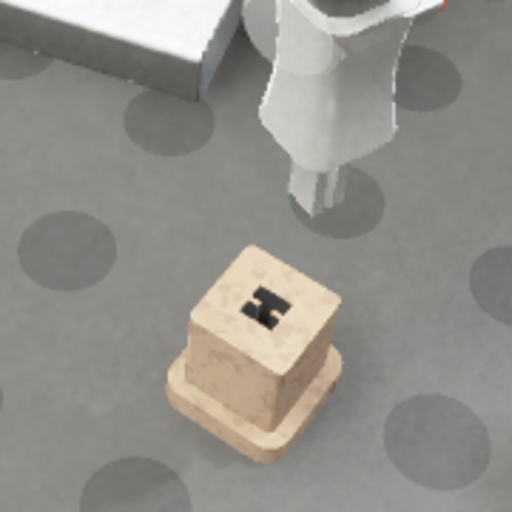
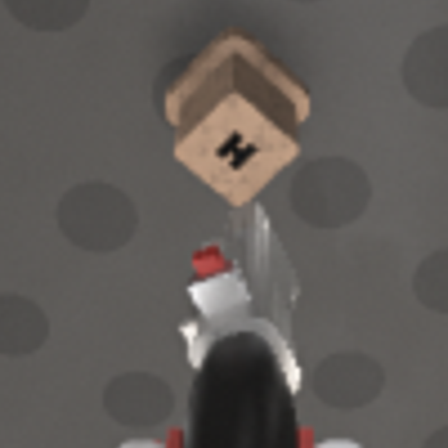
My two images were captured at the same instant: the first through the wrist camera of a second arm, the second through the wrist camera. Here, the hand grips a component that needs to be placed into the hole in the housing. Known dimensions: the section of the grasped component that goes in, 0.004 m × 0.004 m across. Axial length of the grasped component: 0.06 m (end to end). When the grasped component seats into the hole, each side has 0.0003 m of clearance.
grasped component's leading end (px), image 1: [315, 200]
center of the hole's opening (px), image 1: [265, 307]
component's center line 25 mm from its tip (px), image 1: [341, 29]
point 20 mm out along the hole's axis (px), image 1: [283, 202]
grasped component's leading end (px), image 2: [249, 215]
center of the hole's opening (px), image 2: [236, 151]
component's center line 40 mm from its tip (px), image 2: [243, 418]
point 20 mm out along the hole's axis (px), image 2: [234, 224]
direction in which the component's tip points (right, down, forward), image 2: [0.01, -0.68, 0.74]
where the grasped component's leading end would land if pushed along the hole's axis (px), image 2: [249, 133]
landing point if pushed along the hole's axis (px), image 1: [291, 319]
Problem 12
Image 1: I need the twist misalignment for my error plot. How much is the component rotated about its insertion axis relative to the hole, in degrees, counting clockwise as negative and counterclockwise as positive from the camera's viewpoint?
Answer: -23°
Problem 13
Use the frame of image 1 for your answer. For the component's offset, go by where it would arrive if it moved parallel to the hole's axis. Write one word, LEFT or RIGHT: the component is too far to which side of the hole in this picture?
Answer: RIGHT
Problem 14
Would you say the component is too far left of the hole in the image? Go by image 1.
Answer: No
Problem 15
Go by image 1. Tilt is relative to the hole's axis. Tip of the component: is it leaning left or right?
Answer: Right.
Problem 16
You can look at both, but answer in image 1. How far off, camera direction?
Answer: 1 mm too close to the camera.
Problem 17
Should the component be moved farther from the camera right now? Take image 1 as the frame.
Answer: Yes
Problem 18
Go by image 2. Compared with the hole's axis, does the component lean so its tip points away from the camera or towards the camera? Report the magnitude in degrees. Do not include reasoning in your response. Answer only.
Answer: towards, 1 degree
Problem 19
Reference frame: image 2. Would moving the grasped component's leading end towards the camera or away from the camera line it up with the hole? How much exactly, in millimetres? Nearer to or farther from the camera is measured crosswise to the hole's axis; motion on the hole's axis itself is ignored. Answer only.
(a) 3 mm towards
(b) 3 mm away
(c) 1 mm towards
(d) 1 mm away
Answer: b
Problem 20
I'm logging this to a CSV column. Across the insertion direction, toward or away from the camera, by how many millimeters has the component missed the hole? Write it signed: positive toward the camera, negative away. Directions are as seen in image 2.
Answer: 3
